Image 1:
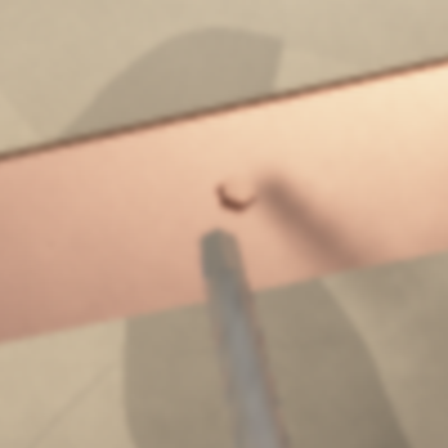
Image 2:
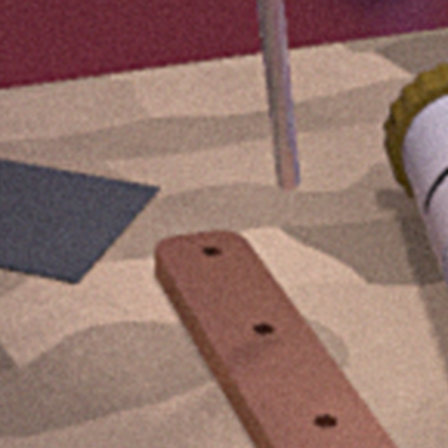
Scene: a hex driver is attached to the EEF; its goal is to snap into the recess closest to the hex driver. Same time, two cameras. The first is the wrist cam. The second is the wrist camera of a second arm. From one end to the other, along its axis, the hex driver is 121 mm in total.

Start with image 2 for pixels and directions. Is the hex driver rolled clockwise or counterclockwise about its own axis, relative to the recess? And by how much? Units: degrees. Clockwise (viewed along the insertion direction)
Unclear from this view: probably between 21° clockwise and 8° counterclockwise. I'd look again from closer, or from another side.

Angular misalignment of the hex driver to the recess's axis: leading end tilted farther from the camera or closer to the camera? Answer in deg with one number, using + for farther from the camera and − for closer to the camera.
14

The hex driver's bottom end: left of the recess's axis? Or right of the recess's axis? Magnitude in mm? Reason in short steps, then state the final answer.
Leading end at x=289, y=184, recess at x=263, y=328
Gap along the axis ≈ 33.7 mm
Pushed straight in, it lands at x=276, y=332
Its miss has a component of 13.8 px right
Scale that way ≈ 4.7 px/mm
Offset = 13.8 / 4.7 = 2.9 mm
So: 2.9 mm right

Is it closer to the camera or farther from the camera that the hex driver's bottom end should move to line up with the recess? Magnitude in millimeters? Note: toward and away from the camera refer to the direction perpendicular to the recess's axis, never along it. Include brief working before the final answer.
Image 2: leading end at x=289, y=184, recess at x=263, y=328
Image 1: leading end at x=217, y=245, recess at x=235, y=194
Let g be the gap along the axis, d the offset away from image 2's camera, and s the offset to the right in image 2
s ≈ 2.9 mm
In image 2 it looks 28.3 mm out along the axis: 0.86 g + 0.51 d = 28.3
In image 1 it looks 0.4 mm across the axis (right is positive): -0.97 d - 0.25 s = 0.4
Solving: g = 33.6 mm, d = -1.2 mm
So: 1.2 mm farther

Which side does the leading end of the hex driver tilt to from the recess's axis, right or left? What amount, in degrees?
9° right

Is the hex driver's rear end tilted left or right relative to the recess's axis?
Left
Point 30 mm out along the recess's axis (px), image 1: x=206, y=260
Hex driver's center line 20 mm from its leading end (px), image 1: x=238, y=336
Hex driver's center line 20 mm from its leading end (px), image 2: x=279, y=97
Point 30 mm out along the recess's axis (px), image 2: x=273, y=198
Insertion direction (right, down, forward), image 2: [0.00, 0.76, 0.65]
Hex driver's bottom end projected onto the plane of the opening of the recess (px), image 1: x=248, y=172
